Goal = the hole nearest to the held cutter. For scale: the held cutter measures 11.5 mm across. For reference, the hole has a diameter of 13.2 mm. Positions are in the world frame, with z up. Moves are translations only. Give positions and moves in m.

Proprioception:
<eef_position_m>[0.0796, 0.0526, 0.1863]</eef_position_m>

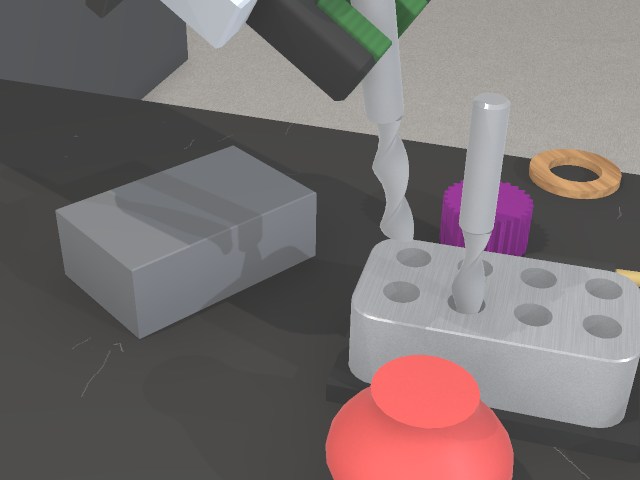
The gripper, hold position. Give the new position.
[0.0796, 0.0526, 0.1863]
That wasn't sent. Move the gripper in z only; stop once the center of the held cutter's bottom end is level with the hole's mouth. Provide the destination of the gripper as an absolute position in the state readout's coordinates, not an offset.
[0.0796, 0.0526, 0.1618]
